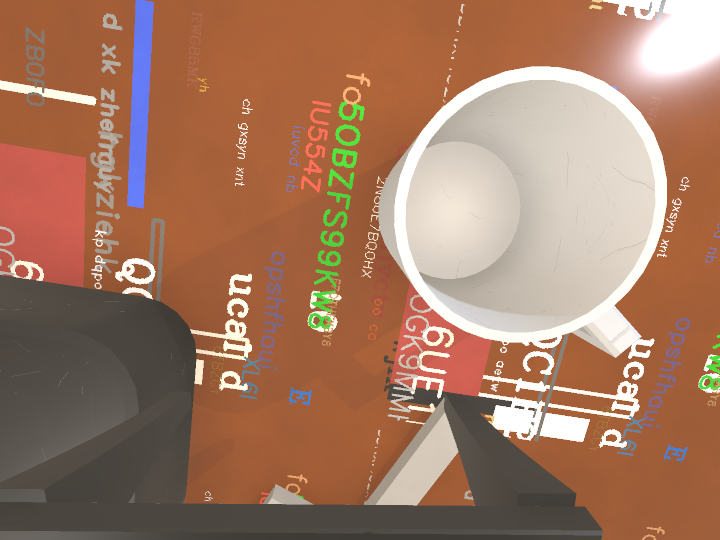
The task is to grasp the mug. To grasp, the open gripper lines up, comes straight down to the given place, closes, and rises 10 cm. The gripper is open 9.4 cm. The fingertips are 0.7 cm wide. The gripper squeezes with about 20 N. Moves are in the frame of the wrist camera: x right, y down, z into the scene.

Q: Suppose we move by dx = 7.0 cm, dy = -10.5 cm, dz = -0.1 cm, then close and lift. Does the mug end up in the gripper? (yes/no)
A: no
